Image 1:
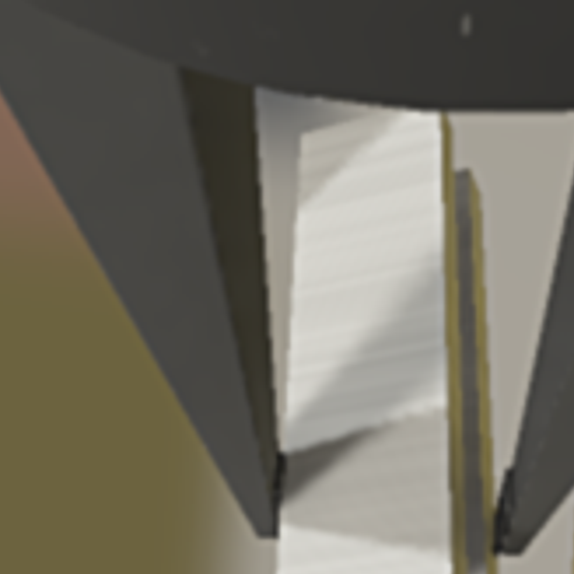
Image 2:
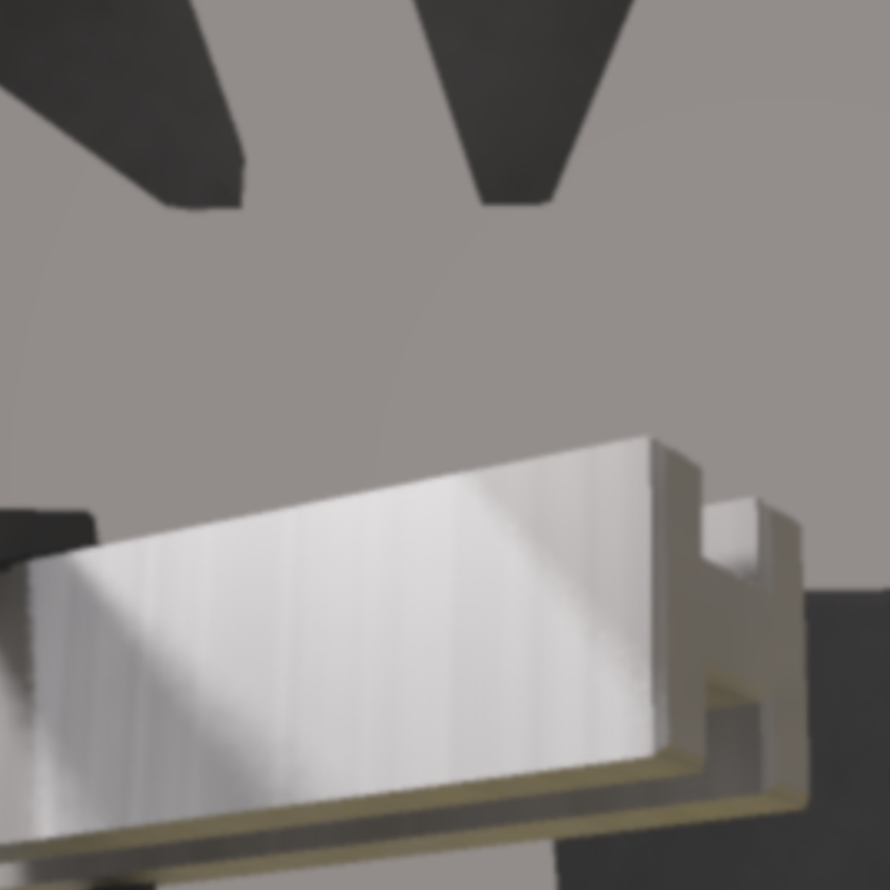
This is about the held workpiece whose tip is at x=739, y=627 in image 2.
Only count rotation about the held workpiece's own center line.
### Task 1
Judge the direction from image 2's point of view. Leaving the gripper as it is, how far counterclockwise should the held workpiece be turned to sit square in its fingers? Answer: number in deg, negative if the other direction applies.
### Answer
22
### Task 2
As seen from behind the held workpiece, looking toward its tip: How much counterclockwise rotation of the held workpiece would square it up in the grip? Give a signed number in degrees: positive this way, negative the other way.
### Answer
-22
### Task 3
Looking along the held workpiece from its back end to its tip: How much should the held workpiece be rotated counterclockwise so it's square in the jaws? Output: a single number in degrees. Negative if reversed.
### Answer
-22
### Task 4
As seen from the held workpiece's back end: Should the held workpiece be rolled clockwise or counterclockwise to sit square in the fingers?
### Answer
clockwise
